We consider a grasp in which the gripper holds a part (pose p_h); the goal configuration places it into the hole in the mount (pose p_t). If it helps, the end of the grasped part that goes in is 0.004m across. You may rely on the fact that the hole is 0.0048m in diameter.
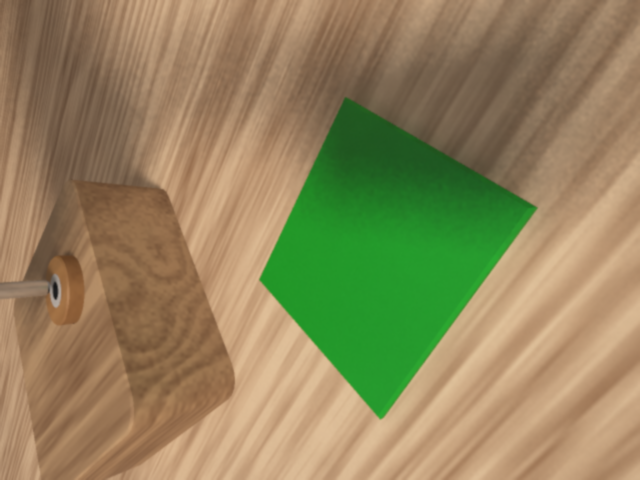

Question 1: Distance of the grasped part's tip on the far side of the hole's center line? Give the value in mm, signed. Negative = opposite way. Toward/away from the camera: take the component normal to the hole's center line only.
-1
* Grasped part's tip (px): (48, 287)
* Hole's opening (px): (55, 290)
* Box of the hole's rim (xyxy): [52, 281, 58, 299]
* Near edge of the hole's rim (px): (58, 290)
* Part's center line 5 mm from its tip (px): (24, 289)
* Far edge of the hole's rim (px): (52, 290)
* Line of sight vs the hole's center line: 74°
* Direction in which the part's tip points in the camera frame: [0.66, 0.00, 0.75]
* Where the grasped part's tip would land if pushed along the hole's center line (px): (56, 286)
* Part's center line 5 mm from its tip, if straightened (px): (24, 289)
